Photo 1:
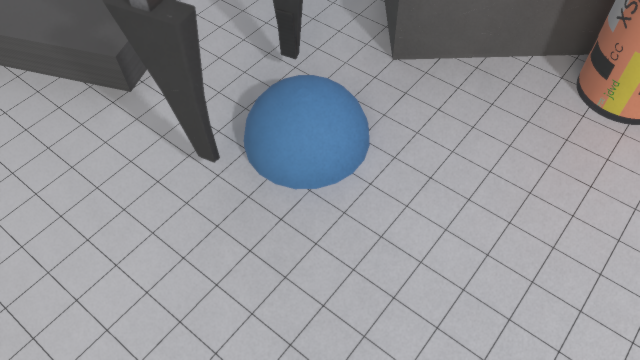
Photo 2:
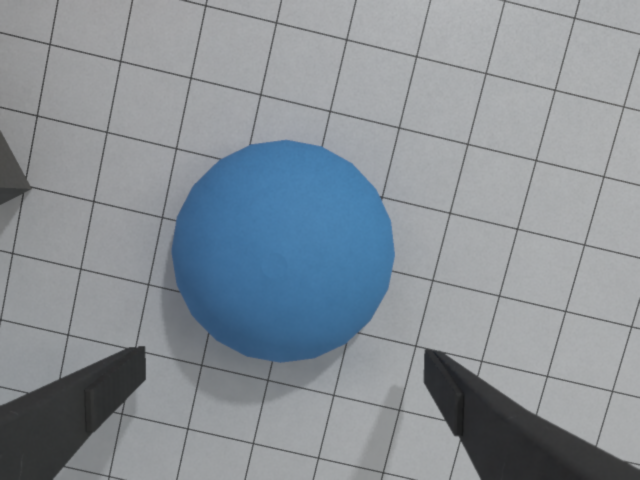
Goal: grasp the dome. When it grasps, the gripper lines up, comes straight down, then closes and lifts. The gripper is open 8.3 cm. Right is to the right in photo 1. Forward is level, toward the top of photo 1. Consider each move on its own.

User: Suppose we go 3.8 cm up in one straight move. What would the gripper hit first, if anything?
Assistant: Nothing

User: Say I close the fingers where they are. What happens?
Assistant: A finger catches its edge, and pushes it aside.

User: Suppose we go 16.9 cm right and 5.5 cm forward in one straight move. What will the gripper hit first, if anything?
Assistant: The dome

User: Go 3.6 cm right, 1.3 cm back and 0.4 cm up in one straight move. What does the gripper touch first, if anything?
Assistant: Nothing

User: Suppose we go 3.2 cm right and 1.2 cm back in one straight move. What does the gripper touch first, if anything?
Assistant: Nothing
